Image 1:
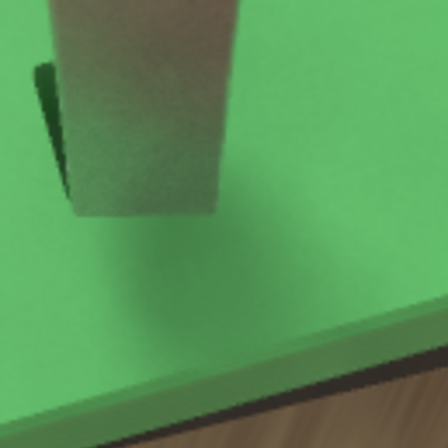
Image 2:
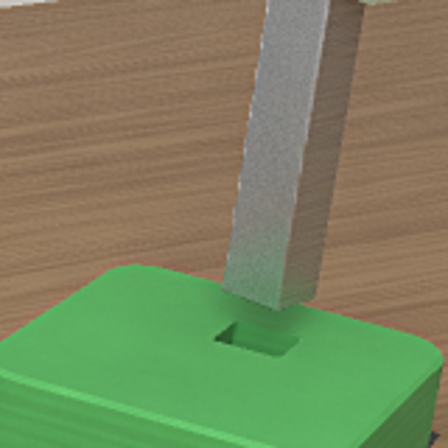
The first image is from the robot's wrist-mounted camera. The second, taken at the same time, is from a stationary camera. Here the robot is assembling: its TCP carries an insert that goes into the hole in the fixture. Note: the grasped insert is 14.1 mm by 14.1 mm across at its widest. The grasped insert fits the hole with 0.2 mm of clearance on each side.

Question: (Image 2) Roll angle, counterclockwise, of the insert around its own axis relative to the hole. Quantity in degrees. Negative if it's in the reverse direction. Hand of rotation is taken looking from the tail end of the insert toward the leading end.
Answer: -15

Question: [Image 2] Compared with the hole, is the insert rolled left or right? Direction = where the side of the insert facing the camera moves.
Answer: Left

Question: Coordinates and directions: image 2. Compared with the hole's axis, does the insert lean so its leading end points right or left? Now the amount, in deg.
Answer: 0°

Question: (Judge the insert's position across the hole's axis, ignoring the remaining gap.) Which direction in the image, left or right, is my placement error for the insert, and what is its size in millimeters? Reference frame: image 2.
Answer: Right, 0.7 mm

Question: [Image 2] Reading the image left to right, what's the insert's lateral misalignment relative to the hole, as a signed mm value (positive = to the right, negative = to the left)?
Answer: +0.7 mm

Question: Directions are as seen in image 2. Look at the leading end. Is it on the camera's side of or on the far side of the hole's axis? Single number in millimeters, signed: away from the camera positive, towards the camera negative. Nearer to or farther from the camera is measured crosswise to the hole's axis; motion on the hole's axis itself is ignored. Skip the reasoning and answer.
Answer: 5.8

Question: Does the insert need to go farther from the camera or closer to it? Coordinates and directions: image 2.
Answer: Closer to the camera, by 5.8 mm.
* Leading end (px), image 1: (143, 143)
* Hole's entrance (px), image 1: (118, 116)
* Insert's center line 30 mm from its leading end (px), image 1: (143, 22)
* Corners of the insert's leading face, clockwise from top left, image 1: (70, 71), (216, 69), (217, 215), (71, 217)
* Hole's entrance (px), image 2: (257, 339)
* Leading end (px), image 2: (268, 294)
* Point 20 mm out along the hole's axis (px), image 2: (273, 244)
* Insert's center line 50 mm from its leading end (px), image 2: (307, 55)
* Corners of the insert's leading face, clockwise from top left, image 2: (219, 290), (260, 277), (316, 298), (277, 312)
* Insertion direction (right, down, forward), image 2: [-0.16, 0.94, 0.31]
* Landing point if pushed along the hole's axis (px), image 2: (262, 330)
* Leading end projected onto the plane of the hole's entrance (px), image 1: (144, 168)

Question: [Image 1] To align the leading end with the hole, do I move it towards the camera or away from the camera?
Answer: Away
